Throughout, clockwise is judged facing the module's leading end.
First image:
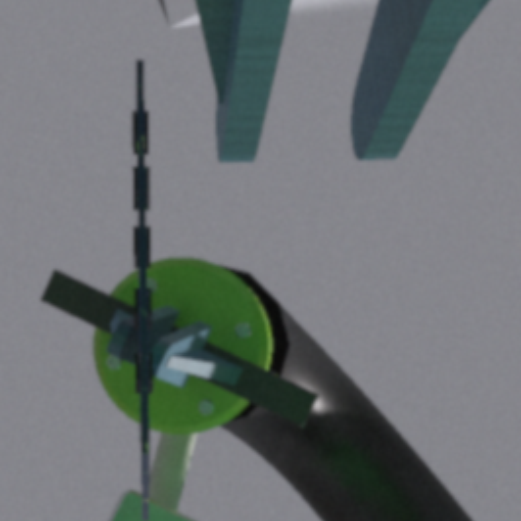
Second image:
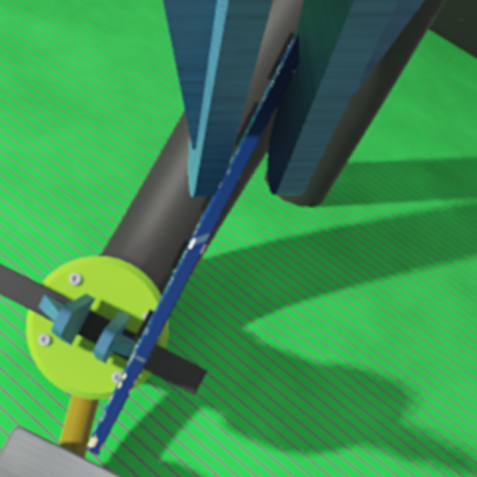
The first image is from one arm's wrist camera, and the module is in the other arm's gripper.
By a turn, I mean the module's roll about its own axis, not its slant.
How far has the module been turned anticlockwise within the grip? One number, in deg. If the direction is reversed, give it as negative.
28

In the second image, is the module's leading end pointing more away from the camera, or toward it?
Away
